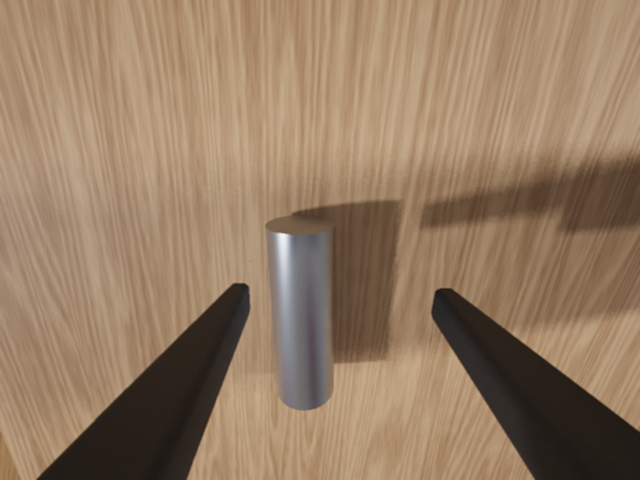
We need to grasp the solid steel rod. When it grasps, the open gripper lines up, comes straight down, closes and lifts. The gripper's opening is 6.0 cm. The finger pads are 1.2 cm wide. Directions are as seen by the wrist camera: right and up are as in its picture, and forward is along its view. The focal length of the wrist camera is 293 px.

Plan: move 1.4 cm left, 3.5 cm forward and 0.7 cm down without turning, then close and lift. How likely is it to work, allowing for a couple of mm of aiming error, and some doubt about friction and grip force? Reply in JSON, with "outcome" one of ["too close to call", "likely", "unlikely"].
{"outcome": "too close to call"}

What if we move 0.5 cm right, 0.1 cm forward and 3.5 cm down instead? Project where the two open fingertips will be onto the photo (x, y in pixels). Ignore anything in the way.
(265, 402) and (444, 404)

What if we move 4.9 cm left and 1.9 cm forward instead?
(136, 288) and (290, 292)

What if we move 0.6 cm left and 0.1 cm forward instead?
(233, 297) and (414, 301)

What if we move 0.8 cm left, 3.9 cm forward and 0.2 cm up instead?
(253, 277) and (383, 280)

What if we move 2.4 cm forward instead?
(263, 285) and (410, 289)

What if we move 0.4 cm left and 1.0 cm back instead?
(226, 304) and (431, 309)
